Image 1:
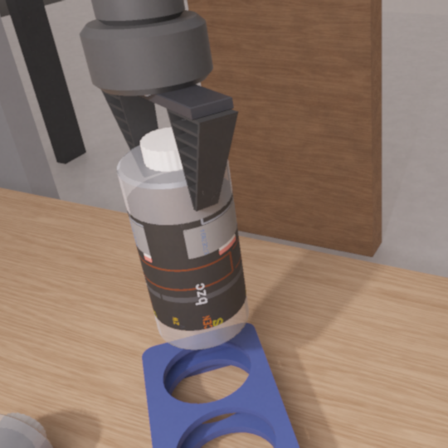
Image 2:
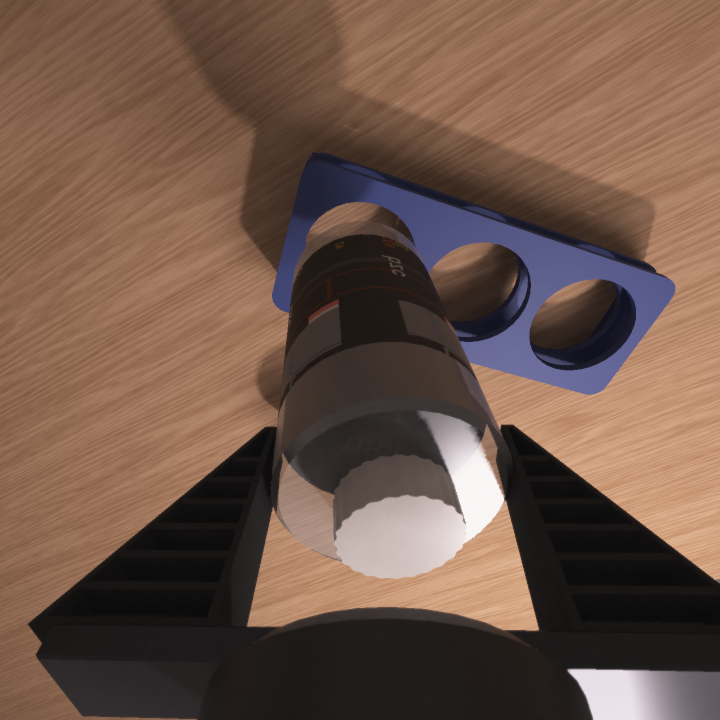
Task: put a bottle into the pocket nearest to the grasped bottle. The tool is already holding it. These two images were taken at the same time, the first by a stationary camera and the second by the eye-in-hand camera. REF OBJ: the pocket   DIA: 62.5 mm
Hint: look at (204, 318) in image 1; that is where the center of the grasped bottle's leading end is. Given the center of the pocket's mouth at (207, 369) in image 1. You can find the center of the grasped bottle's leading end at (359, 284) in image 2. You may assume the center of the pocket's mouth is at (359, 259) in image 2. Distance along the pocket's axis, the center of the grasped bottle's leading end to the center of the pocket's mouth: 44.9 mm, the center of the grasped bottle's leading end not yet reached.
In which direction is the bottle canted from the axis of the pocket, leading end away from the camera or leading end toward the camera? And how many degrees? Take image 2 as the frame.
toward, 0.9°
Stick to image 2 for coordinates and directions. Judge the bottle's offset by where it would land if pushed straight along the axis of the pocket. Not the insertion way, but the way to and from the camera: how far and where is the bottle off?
5.5 mm too close to the camera
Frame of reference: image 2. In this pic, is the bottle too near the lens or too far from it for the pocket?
Too near
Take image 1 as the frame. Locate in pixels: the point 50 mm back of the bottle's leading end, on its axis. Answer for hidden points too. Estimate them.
(192, 261)
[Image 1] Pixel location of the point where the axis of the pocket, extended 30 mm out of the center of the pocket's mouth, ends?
(200, 338)
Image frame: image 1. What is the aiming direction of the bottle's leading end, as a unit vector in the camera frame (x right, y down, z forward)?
[0.01, 0.82, 0.57]
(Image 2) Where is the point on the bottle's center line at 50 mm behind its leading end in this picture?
(368, 341)
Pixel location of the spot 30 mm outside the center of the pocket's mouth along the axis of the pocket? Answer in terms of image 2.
(360, 282)
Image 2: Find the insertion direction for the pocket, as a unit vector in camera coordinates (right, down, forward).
[-0.01, -0.55, 0.84]
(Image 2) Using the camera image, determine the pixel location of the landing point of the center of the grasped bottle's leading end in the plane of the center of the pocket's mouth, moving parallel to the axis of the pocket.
(358, 250)
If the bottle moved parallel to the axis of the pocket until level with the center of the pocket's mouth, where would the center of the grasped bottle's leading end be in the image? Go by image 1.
(214, 366)
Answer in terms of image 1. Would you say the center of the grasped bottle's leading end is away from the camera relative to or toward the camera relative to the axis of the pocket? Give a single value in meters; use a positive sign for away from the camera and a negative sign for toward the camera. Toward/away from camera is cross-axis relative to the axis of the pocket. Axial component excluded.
0.0021
